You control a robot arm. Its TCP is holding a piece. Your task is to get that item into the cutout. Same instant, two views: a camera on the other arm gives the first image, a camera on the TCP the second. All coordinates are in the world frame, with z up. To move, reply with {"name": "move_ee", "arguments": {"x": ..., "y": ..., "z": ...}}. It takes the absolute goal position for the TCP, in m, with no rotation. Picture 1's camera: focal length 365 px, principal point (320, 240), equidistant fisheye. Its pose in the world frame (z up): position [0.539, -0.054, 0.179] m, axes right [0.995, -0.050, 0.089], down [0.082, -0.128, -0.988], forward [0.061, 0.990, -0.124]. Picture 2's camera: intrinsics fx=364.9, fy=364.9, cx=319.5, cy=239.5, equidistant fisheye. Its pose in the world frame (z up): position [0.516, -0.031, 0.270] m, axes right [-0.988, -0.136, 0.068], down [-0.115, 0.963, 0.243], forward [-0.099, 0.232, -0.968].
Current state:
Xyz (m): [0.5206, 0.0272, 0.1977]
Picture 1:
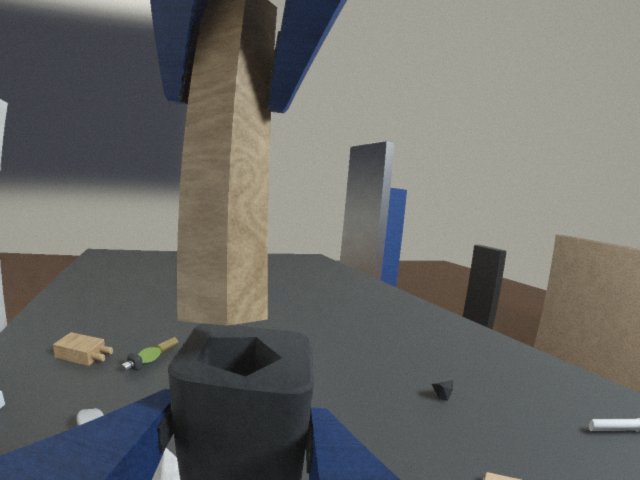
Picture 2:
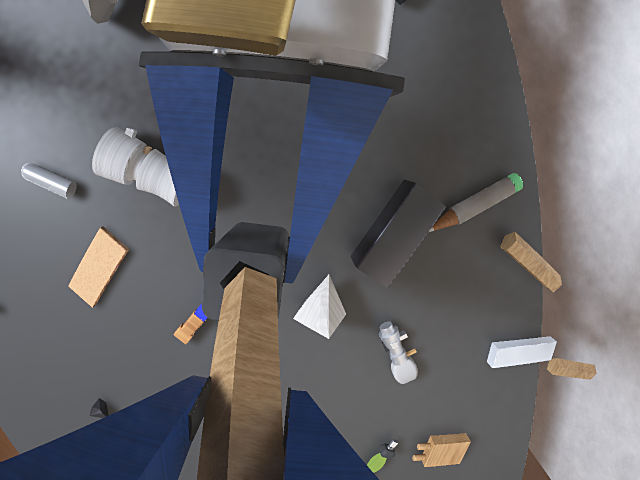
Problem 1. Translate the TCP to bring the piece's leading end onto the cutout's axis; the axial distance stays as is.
{"name": "move_ee", "arguments": {"x": 0.5241, "y": 0.0292, "z": 0.1977}}
